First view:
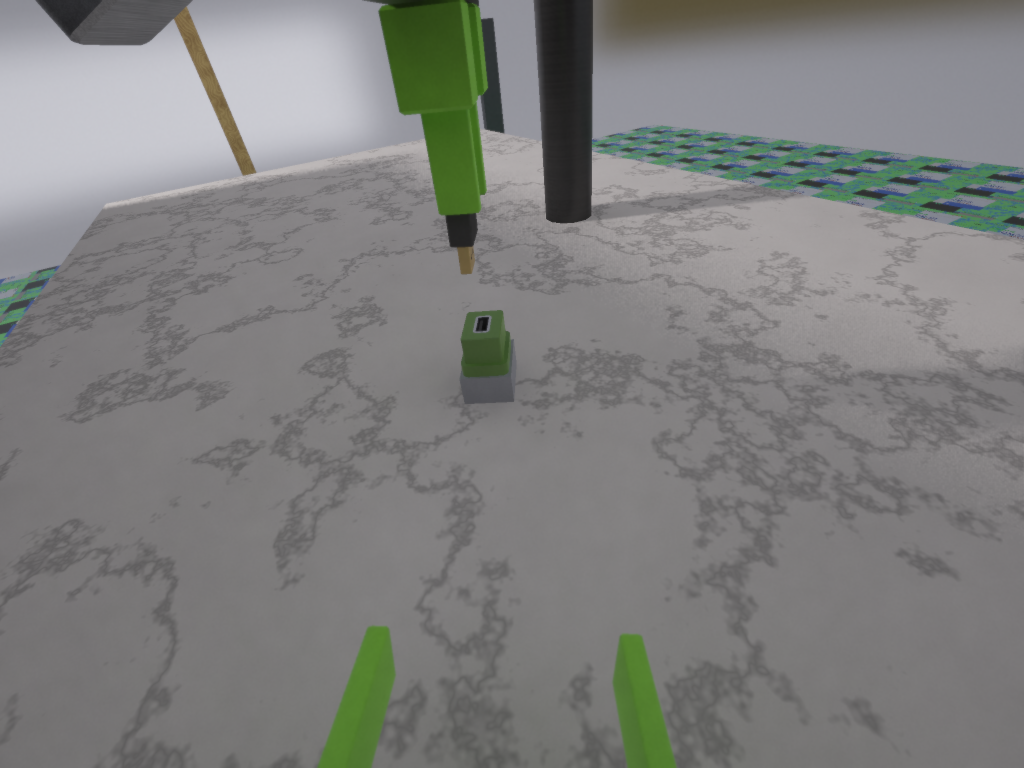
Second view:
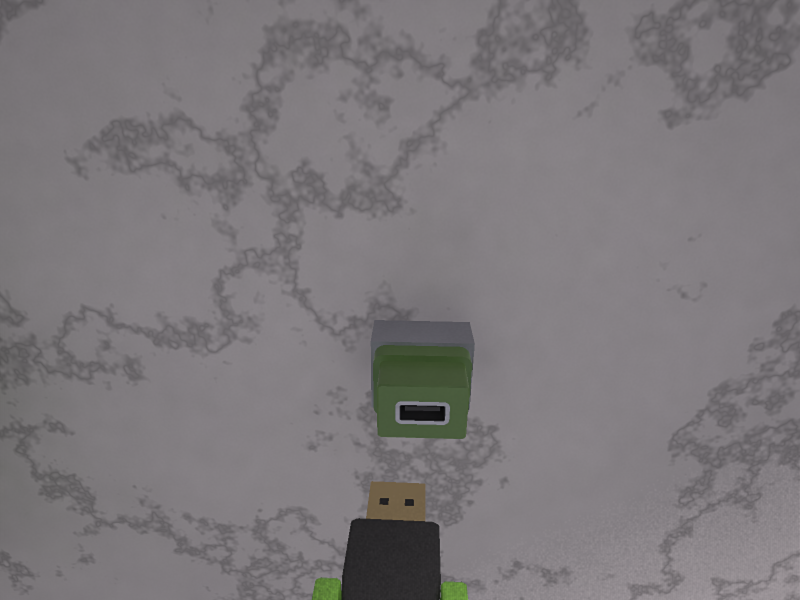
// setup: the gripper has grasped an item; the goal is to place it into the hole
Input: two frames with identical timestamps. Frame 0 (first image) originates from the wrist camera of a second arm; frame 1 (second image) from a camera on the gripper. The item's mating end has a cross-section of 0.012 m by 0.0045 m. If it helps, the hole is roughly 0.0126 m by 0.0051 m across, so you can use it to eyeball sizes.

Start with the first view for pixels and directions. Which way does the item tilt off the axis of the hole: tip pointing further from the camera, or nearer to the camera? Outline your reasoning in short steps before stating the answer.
If it were straight, the item would be seen about 67° from end-on
It's seen about 66° from end-on
Its rear end leans 67 - 66 = 1° nearer to the camera, so its tip points further from the camera
So: Further

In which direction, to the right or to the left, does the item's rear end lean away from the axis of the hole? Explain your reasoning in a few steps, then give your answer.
Tip at [468, 267]
20 mm back along its center line: [461, 218]
If it were straight, that would be at [459, 218]
The difference has a component of 2.0 px to the right
At about 2.65 px/mm, that's 2.0 / 2.65 = 0.8 mm
Its rear end leans asin(0.8 / 20) = 2° that way, so its tip points to the left
So: Right

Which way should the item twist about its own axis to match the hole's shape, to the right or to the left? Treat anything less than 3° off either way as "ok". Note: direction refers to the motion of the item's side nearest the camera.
ok

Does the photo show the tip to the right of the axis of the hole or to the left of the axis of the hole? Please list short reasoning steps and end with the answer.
Tip at [468, 267], hole at [482, 324]
Gap along the axis ≈ 30.0 mm
Pushed straight in, it lands at [478, 331]
Its miss has a component of 4.7 px to the left
Scale that way ≈ 2.21 px/mm
Offset = 4.7 / 2.21 = 2.1 mm
So: Left

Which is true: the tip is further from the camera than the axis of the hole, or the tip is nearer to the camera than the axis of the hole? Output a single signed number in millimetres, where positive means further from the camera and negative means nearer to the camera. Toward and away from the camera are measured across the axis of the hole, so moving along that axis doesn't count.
-5.6

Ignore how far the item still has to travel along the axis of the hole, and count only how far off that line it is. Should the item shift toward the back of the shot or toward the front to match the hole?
Toward the back

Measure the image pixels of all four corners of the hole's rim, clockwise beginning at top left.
[478, 317], [489, 316], [486, 331], [475, 331]

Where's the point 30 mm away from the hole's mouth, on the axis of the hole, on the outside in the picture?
[472, 261]

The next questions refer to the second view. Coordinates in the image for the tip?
[398, 489]

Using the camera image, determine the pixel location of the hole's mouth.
[422, 413]

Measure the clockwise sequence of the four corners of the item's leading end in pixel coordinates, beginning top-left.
[370, 480], [425, 482], [424, 497], [371, 495]

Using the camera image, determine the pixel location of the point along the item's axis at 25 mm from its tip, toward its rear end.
[390, 597]

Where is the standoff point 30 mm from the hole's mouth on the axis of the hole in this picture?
[424, 493]

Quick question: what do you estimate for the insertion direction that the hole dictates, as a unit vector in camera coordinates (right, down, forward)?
[0.03, -0.39, 0.92]

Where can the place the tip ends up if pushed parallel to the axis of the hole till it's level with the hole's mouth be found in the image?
[401, 409]

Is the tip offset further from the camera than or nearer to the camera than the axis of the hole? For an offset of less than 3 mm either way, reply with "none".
none
